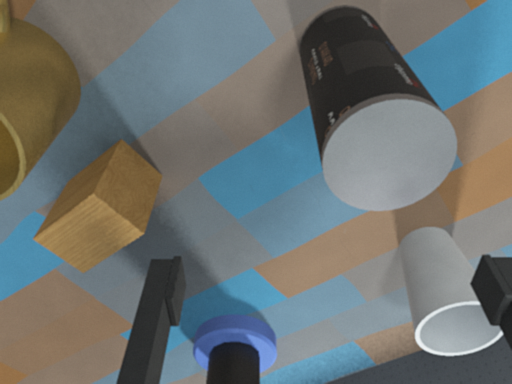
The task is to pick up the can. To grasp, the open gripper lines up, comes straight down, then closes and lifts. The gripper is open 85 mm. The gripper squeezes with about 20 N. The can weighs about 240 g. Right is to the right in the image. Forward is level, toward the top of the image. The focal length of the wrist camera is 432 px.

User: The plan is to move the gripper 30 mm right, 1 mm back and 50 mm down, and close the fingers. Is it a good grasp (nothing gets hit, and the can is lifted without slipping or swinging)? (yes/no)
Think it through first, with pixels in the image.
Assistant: Open fingertips: (281, 175) and (503, 173)
Their height above the table: 144 mm
Way in: clear.
Between the pads: nothing. They close 10 mm short of it.
Answer: no

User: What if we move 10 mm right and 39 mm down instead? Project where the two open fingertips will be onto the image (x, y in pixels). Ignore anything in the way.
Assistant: (227, 190) and (460, 188)

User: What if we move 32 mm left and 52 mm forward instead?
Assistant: (19, 107) and (403, 102)

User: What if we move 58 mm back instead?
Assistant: (199, 375) and (427, 376)

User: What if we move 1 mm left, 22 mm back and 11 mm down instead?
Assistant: (192, 291) and (440, 290)
